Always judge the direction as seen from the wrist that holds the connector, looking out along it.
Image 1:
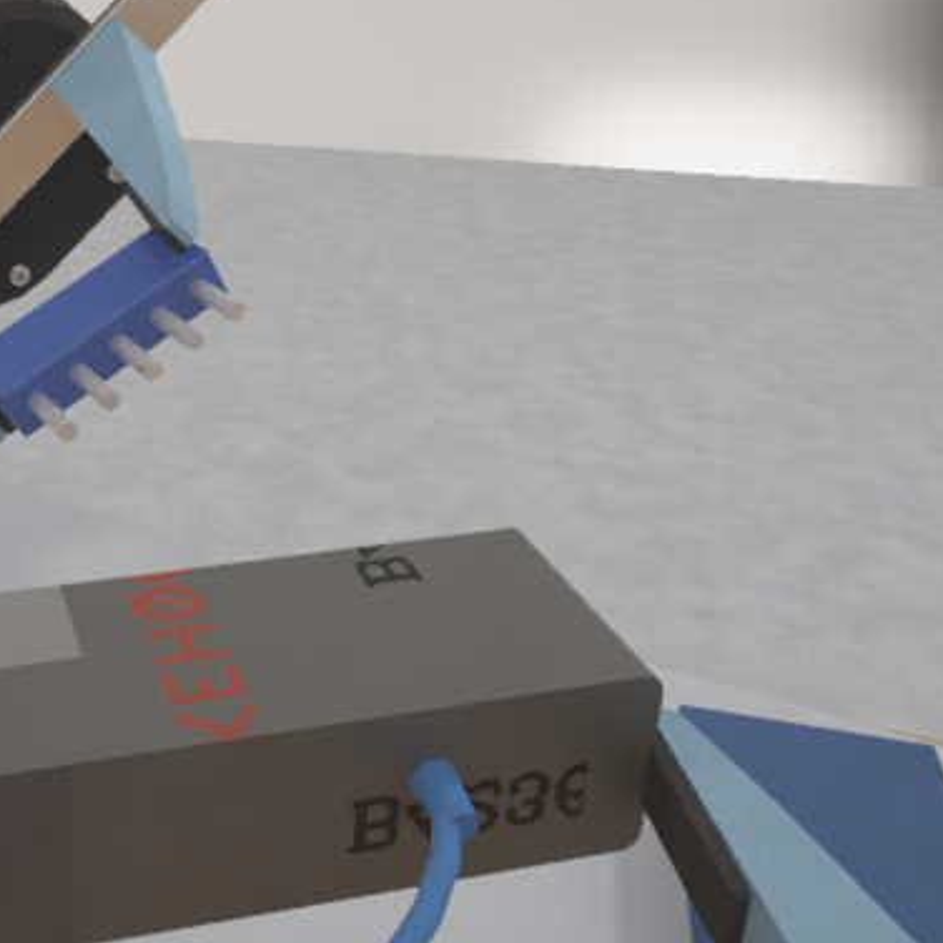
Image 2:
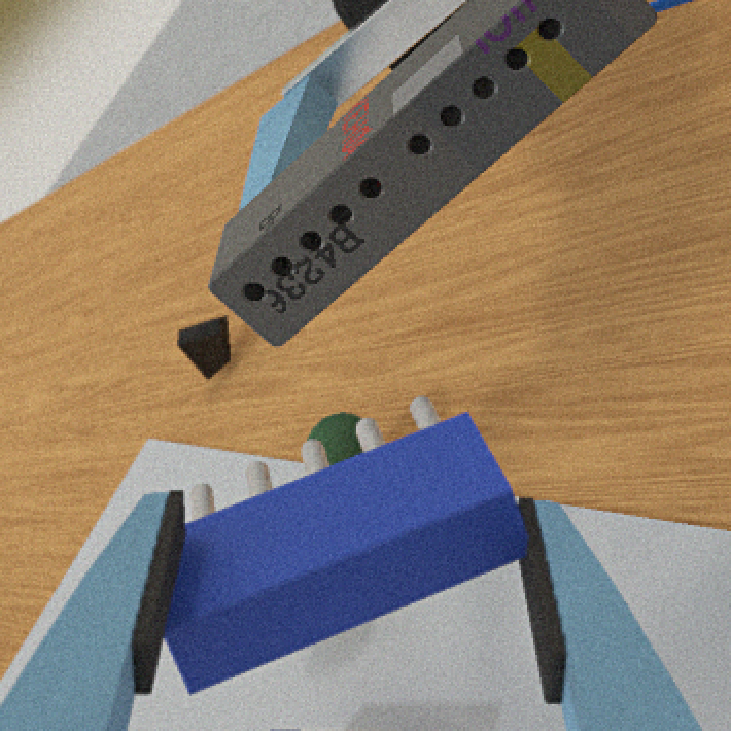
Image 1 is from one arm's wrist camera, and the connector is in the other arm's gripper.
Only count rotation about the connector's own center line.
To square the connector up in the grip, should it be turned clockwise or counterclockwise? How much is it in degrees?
19° clockwise
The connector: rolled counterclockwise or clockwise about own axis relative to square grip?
counterclockwise
